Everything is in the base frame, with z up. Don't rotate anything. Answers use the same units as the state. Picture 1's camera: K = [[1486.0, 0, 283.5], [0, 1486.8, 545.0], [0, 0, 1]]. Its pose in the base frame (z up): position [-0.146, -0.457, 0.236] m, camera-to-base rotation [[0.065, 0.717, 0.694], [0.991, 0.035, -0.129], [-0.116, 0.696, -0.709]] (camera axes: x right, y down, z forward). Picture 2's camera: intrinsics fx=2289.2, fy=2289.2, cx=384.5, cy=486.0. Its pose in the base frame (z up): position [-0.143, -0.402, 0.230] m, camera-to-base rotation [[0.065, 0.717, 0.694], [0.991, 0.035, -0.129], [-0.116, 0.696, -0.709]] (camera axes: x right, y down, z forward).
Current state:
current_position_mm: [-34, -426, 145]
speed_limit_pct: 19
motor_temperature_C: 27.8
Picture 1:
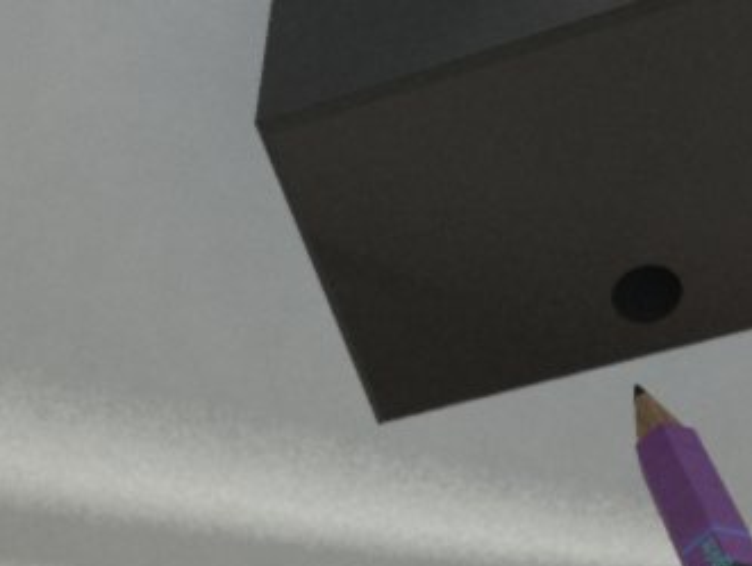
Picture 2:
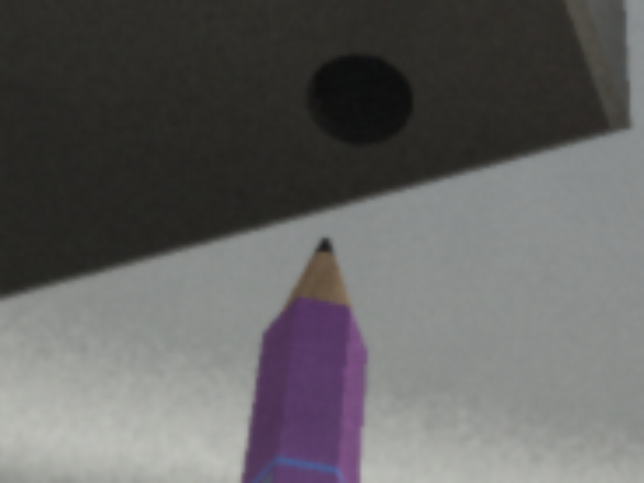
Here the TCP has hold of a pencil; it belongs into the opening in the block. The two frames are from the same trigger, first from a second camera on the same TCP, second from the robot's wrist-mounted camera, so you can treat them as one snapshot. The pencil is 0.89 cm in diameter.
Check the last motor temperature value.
27.8 C
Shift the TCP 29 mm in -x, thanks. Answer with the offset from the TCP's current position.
[-29, 0, 0]
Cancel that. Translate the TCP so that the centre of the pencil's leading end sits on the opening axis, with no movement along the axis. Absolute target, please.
[-40, -423, 145]
